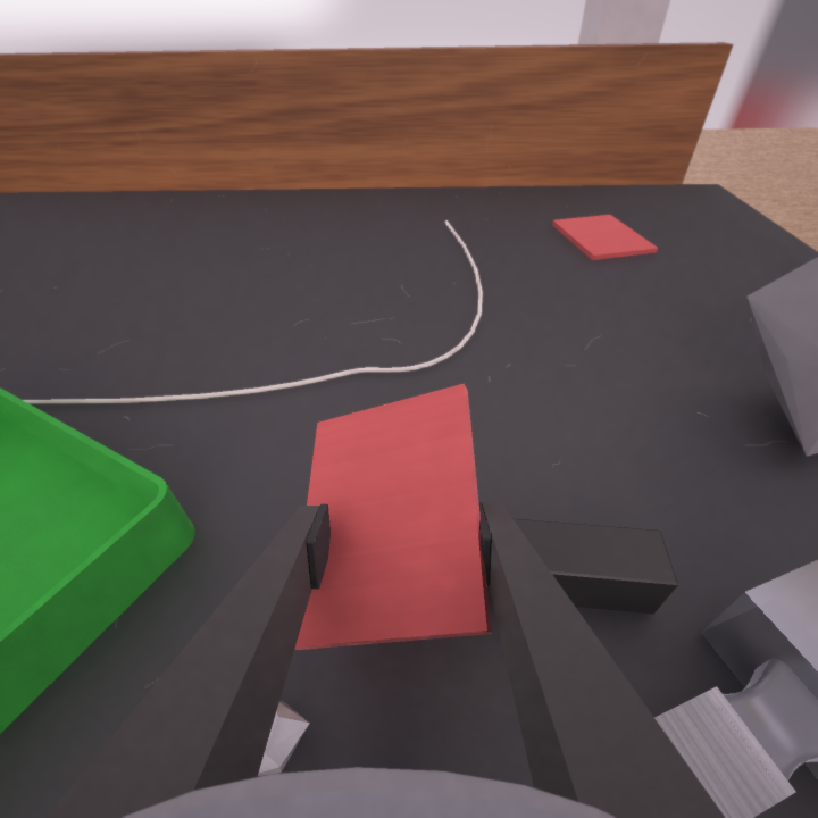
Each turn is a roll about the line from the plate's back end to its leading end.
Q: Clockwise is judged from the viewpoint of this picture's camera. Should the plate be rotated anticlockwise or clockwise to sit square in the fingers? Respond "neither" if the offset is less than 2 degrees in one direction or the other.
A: Clockwise
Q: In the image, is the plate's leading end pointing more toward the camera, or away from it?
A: Away
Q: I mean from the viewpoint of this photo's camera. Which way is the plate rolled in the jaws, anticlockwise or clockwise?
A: Anticlockwise
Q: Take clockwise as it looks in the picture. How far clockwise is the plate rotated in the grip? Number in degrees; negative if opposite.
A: -22.4
